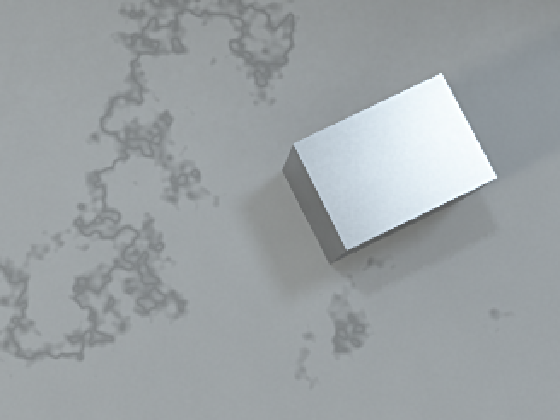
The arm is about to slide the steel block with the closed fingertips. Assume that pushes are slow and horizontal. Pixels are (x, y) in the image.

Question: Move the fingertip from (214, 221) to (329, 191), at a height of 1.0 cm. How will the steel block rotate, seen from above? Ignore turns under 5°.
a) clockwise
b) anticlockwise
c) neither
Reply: c
